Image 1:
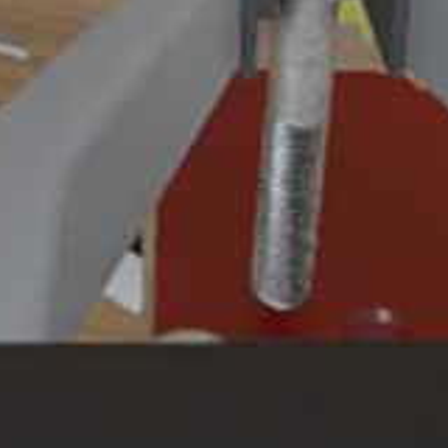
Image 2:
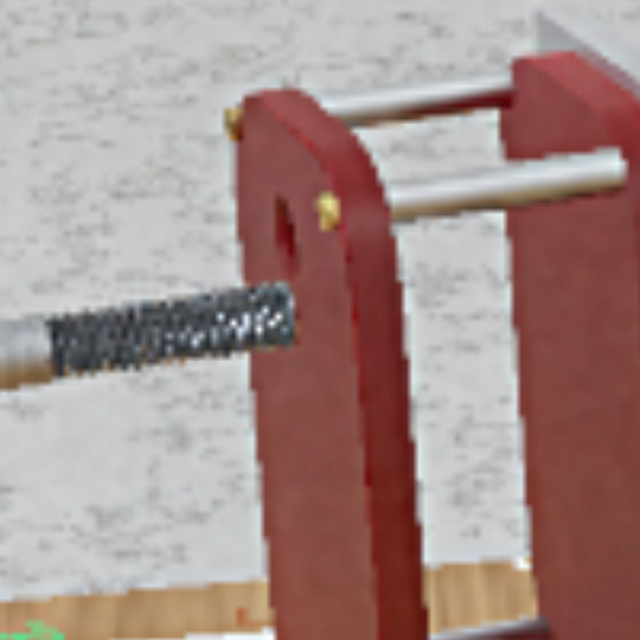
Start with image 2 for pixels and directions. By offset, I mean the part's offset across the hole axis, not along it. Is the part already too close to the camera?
Yes
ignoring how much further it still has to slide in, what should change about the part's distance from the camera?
make it farther
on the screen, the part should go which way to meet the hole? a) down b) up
b
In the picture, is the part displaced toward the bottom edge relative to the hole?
Yes
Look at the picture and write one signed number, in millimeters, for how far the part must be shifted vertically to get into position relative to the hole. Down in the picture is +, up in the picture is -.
-8.5 mm
